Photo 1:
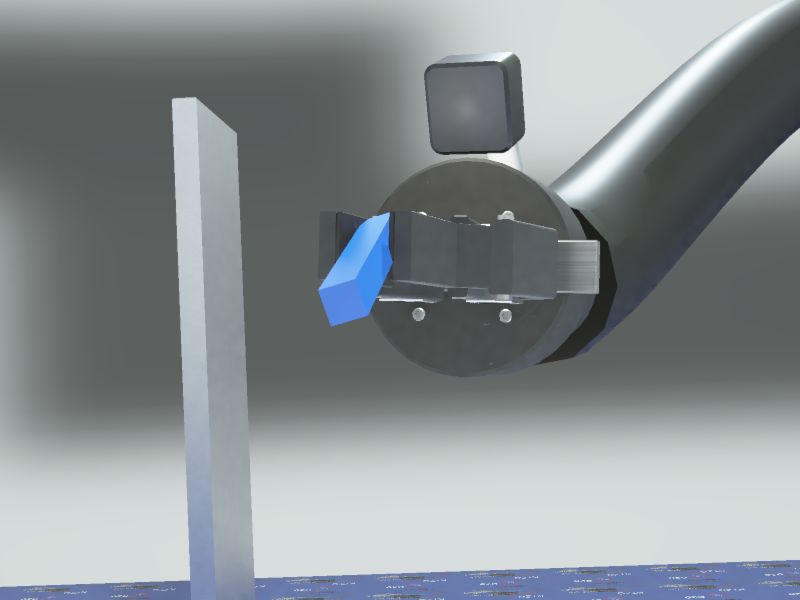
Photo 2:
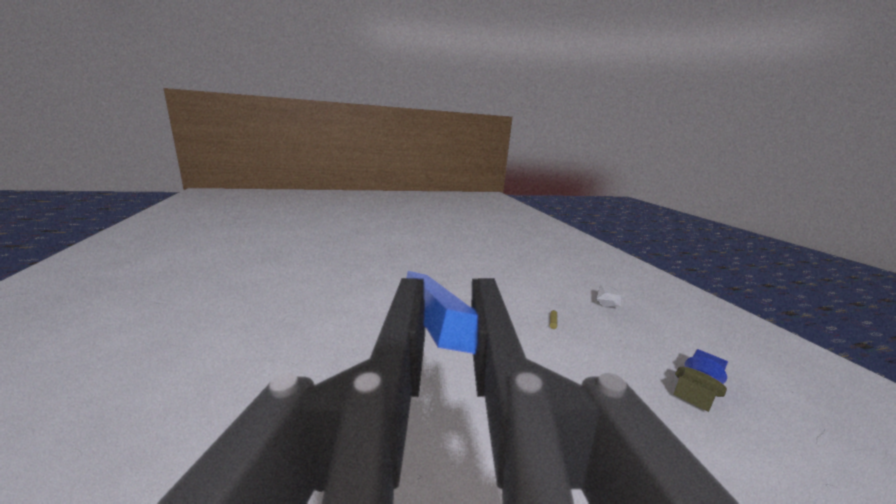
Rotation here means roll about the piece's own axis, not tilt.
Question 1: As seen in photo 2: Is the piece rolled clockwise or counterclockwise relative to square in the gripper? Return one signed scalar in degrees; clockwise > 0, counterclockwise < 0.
+14
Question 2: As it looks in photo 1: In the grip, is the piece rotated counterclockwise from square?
Yes
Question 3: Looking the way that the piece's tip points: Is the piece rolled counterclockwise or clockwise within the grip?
Clockwise
